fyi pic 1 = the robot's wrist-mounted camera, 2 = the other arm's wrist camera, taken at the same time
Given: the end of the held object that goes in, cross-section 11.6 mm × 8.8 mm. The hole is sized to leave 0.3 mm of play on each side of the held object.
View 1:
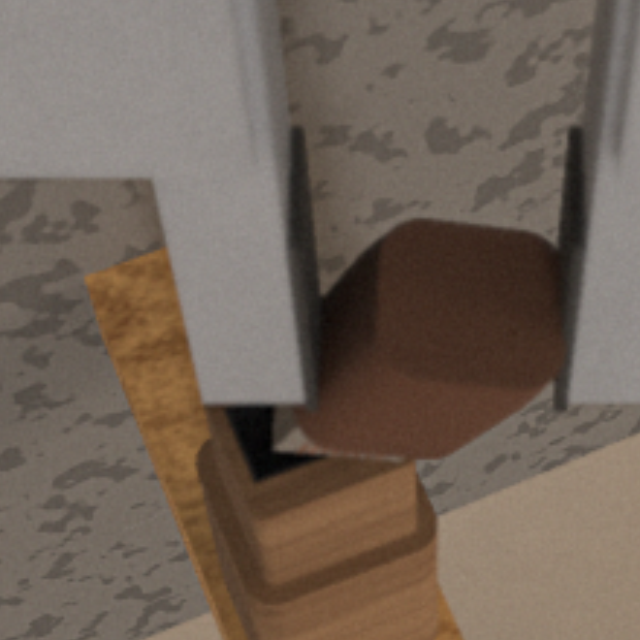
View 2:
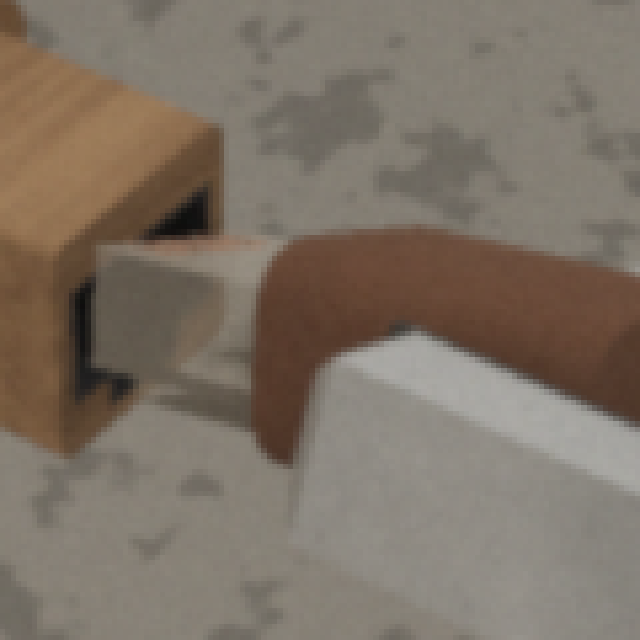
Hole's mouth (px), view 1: (306, 420)
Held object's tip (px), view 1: (338, 419)
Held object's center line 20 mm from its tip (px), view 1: (398, 368)
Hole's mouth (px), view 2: (142, 293)
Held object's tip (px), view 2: (172, 297)
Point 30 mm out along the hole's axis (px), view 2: (580, 491)
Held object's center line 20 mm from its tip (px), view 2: (412, 360)
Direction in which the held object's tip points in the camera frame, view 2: [-0.64, -0.27, 0.72]
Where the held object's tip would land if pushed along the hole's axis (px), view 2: (118, 273)
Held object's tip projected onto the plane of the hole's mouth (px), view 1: (340, 437)
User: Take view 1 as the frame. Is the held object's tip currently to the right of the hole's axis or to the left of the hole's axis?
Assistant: Right
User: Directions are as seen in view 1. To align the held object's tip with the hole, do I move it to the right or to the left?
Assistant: Left
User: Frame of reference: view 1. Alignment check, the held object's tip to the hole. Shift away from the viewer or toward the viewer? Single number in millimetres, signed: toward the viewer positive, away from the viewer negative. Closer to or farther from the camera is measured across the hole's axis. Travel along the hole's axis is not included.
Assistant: -2.1
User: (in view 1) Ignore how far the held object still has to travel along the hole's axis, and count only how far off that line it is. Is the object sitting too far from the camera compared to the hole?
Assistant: No
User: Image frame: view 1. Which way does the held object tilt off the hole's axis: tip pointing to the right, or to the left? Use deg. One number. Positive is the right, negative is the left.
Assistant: -14
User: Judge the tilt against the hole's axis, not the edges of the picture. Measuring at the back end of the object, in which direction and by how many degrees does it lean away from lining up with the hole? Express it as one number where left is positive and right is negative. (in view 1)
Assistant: -14°
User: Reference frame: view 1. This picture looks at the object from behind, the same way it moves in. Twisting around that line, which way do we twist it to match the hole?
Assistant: Counterclockwise.
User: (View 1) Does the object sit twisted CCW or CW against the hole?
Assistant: It sits twisted 23° CW.
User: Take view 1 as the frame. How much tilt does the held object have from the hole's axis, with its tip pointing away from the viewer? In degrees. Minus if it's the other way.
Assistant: 16
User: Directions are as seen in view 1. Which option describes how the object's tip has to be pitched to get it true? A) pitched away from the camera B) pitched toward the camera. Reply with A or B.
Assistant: B
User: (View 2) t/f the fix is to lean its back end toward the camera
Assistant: false
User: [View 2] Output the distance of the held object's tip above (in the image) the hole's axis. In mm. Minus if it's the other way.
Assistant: 0.5
